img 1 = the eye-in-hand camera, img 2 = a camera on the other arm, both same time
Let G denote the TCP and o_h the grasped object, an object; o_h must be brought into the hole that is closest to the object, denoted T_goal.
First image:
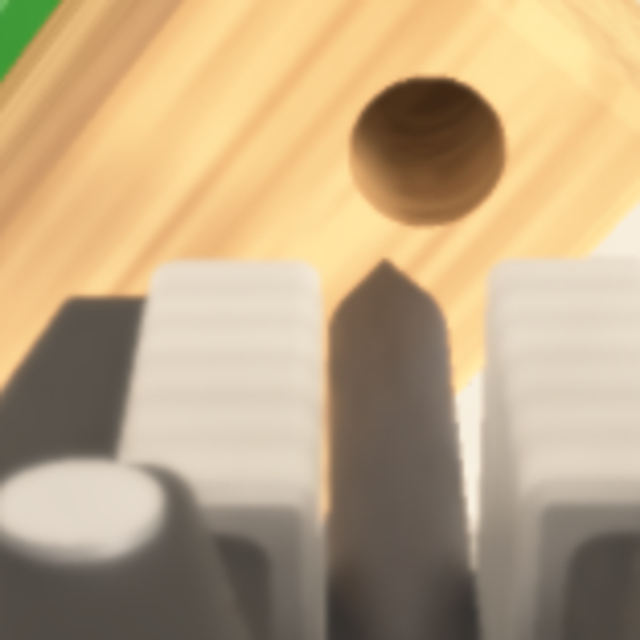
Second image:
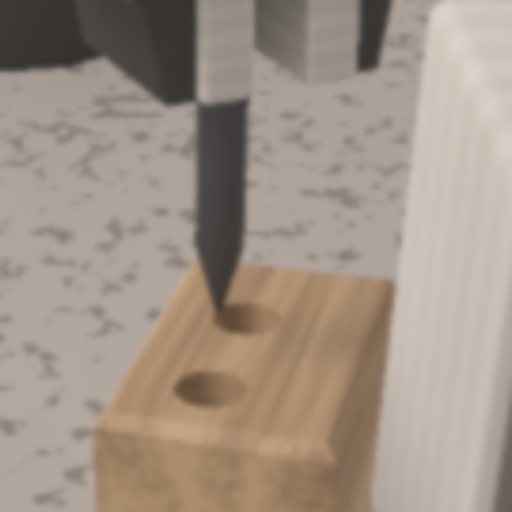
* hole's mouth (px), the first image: (427, 152)
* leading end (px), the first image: (384, 266)
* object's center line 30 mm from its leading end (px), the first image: (398, 548)
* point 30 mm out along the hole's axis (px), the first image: (454, 398)
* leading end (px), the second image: (218, 311)
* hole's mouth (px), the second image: (210, 388)
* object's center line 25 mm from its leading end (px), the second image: (222, 117)
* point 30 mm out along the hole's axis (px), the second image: (211, 157)
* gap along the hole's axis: 8 mm
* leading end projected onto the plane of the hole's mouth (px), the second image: (217, 372)
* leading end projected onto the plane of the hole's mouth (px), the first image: (381, 207)

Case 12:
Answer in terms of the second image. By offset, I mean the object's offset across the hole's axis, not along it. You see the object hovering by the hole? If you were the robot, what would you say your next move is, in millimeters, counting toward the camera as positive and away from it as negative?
+4 mm

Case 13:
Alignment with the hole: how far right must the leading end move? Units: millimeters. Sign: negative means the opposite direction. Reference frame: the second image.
-1

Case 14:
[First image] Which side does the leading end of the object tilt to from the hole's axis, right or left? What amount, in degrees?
0°
